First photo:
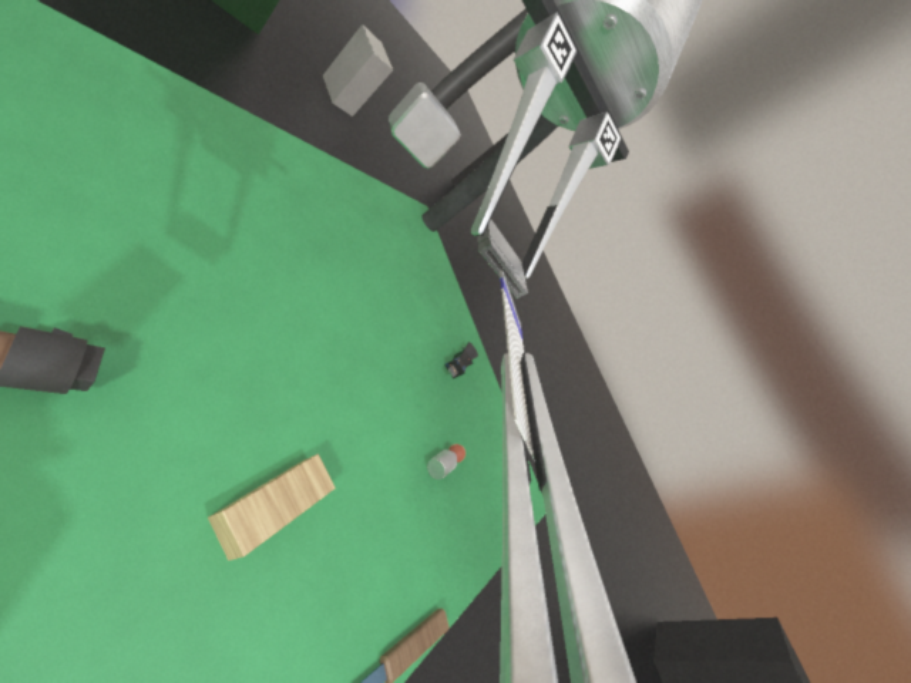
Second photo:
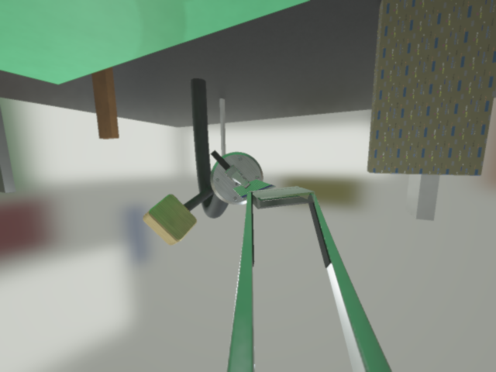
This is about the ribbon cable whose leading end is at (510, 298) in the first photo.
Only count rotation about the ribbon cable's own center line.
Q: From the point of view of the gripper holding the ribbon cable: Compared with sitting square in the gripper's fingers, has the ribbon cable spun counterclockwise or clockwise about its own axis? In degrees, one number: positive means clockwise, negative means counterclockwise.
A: -23
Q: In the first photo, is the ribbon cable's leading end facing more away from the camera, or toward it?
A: away
